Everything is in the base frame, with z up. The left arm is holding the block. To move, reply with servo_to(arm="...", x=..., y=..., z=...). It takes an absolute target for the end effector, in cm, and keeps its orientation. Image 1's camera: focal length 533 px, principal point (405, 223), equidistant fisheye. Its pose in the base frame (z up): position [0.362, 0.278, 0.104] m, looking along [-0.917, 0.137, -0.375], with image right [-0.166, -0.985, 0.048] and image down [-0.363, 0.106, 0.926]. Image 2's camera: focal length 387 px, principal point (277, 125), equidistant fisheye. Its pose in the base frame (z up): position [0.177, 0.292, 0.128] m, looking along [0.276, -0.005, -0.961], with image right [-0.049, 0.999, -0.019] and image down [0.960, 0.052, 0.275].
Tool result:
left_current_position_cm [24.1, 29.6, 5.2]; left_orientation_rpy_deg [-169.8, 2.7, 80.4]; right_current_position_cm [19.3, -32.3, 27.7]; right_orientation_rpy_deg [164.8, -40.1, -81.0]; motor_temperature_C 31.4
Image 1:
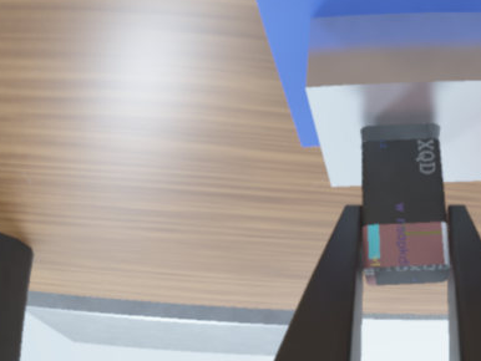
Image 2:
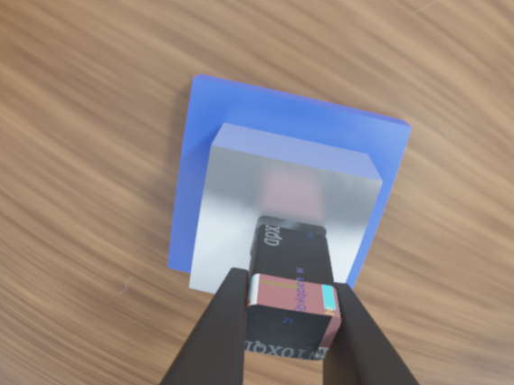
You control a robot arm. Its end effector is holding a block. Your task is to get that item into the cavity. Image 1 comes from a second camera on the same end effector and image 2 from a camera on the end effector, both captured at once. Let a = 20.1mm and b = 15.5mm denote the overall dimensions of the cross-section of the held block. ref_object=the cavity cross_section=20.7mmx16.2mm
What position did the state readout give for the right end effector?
[19.3, -32.3, 27.7]
